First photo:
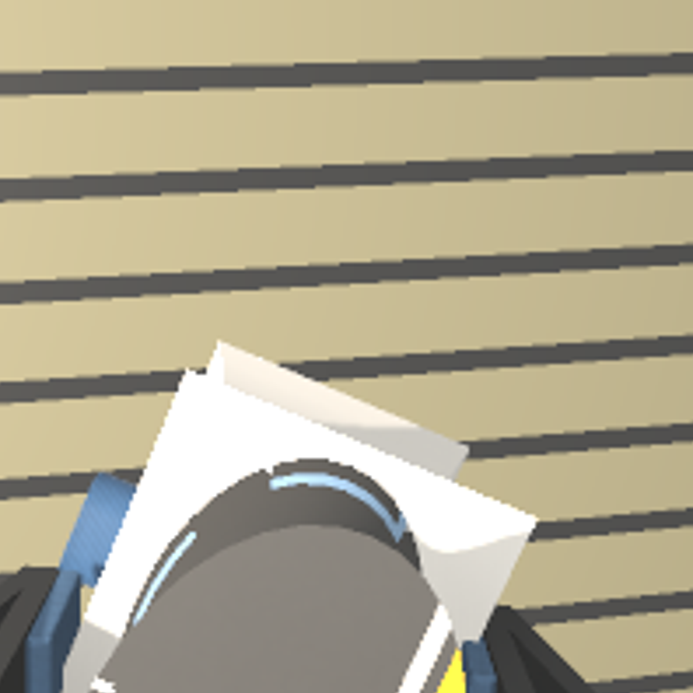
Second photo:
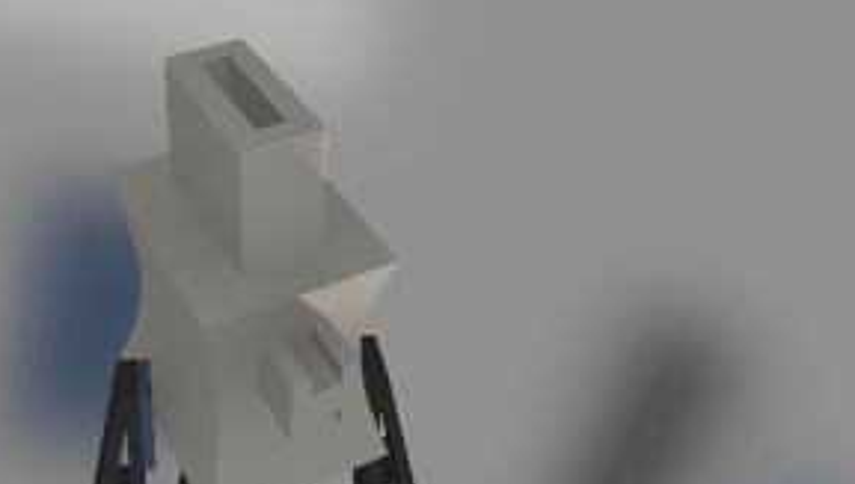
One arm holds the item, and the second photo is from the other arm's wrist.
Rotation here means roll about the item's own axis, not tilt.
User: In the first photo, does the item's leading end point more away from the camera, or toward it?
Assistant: away

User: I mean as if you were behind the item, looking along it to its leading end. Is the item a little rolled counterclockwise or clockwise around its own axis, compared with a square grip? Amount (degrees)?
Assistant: clockwise, 19°
